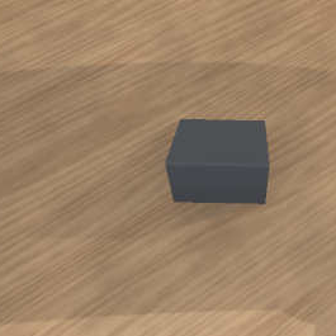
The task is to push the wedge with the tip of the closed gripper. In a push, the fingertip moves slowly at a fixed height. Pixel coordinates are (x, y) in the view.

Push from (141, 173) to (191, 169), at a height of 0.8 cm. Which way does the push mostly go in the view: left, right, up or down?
right

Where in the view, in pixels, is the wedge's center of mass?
(220, 160)

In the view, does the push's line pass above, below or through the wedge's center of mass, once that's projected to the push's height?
Through it

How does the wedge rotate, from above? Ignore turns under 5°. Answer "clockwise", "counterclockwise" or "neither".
neither
